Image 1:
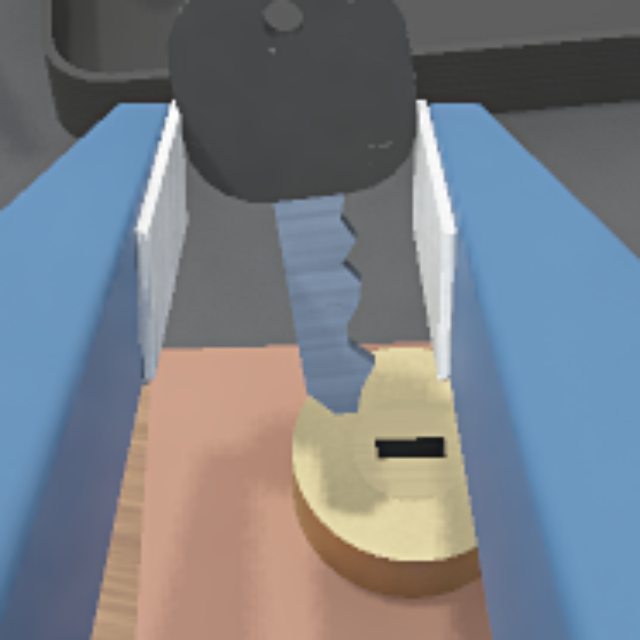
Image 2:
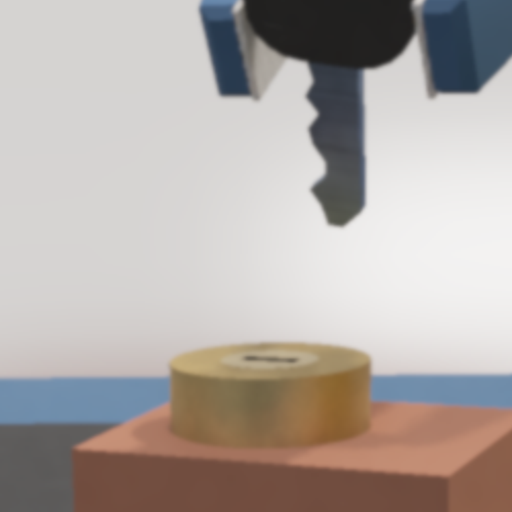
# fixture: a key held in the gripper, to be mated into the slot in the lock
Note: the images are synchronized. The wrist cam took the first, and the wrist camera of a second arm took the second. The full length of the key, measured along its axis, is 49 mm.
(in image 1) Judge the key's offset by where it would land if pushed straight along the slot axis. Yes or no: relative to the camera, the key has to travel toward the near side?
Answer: No
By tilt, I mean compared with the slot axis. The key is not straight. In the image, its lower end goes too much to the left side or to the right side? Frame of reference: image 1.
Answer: right
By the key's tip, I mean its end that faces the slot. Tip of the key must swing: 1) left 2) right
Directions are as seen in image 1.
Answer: 1
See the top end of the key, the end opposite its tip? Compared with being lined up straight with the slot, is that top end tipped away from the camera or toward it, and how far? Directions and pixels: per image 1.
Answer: Away from the camera, 25.9 degrees.
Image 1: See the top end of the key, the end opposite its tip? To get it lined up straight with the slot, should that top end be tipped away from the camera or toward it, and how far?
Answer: Toward the camera, 25.9 degrees.
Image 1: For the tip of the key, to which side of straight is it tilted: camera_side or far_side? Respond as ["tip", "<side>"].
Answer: ["tip", "camera_side"]
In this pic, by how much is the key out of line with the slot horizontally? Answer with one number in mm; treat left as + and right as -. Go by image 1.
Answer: +7.5 mm
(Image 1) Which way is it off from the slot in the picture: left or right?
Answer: Left
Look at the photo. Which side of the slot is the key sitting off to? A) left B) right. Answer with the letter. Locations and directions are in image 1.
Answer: A
